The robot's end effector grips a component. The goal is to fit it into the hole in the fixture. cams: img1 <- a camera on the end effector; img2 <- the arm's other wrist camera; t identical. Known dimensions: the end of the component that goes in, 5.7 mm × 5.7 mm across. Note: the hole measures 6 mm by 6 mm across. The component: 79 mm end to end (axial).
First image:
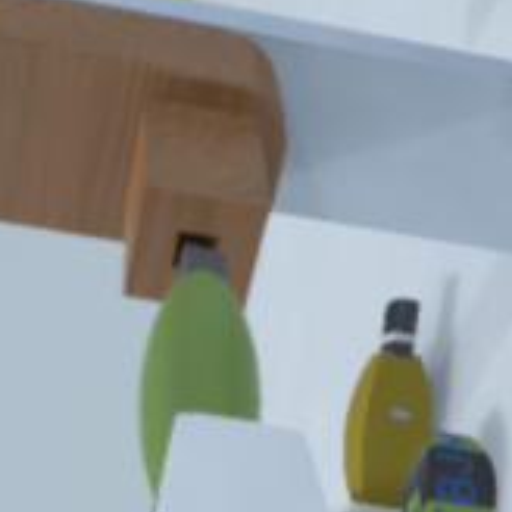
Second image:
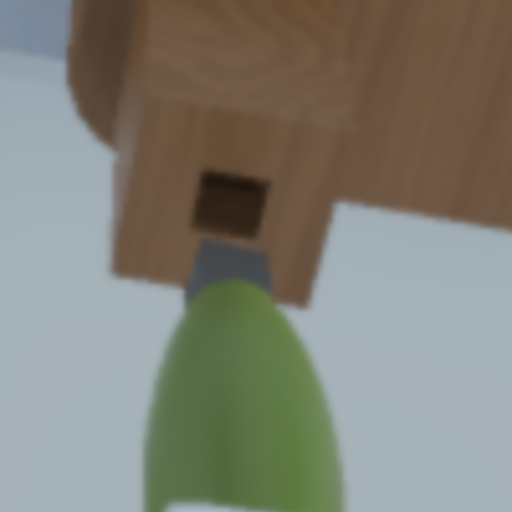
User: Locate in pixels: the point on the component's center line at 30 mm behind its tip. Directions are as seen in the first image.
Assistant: (199, 390)
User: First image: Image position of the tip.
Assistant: (200, 265)
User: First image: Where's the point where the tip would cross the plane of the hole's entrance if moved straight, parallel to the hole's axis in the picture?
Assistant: (198, 238)
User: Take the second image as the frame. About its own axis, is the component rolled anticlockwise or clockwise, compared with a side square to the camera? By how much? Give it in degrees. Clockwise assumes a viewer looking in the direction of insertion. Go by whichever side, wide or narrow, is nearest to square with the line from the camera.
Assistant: Clockwise, 20 degrees
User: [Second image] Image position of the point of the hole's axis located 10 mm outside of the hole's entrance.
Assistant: (231, 265)
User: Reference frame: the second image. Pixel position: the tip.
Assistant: (225, 272)
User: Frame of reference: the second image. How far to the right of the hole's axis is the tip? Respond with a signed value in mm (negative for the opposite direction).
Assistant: -1
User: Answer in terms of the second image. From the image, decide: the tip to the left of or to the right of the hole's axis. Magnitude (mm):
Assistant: Left, 1 mm
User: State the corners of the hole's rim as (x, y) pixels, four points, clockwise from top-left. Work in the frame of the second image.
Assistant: (202, 169), (271, 181), (256, 241), (188, 229)
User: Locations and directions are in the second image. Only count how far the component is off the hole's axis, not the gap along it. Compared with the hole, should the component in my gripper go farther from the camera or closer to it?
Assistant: It should go closer to the camera.
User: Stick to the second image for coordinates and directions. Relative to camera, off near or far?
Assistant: Far
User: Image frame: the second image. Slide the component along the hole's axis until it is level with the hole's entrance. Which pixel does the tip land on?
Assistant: (223, 227)
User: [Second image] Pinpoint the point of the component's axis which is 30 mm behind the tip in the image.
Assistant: (242, 476)
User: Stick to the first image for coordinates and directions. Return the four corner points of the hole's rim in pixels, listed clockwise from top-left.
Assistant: (178, 230), (220, 237), (211, 274), (170, 267)
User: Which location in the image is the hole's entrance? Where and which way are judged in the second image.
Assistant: (229, 205)
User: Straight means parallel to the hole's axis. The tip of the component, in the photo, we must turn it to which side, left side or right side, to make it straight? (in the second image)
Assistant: right
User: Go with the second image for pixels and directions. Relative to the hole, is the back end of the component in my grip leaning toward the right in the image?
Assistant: Yes
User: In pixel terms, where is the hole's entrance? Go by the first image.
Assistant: (195, 252)
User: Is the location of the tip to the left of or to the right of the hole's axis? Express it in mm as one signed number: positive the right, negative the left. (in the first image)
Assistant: 1
